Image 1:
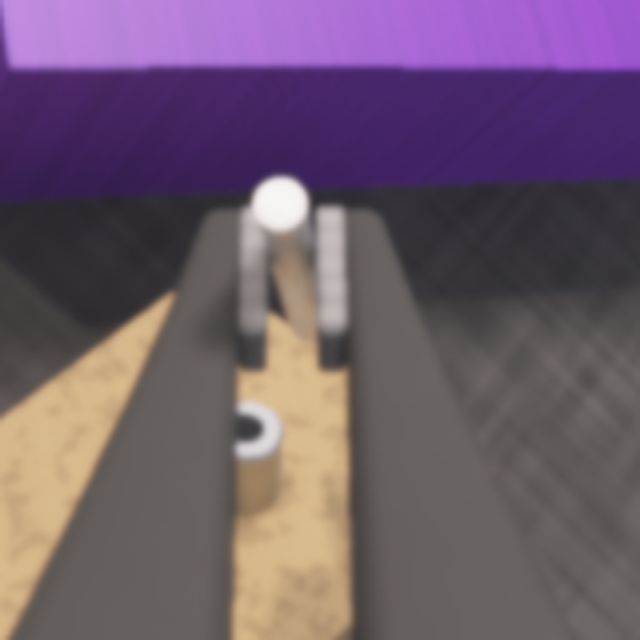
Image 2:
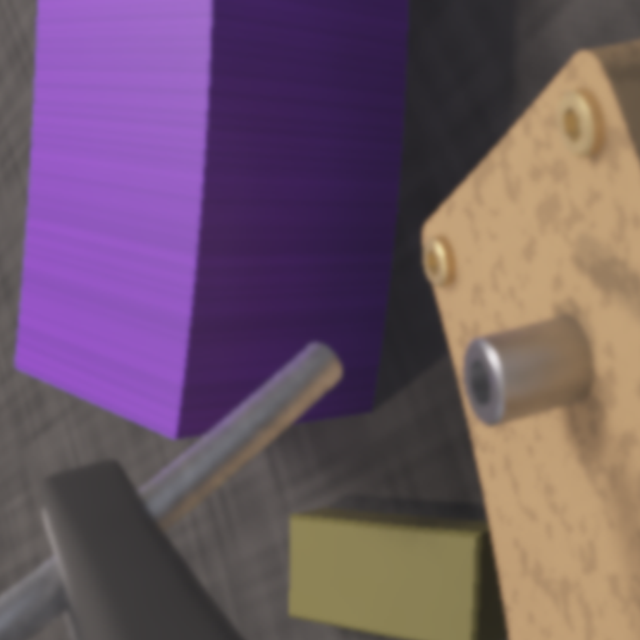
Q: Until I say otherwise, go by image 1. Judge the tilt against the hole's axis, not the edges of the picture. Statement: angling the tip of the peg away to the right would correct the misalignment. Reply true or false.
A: false

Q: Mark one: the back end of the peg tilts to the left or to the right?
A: left

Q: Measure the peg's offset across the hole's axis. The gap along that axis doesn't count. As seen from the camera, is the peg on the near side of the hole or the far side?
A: far

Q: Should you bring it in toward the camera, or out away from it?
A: In toward the camera

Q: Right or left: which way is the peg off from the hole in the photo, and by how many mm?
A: Right, 6.4 mm

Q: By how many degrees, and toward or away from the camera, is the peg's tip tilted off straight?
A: 30.8 degrees, away from the camera.
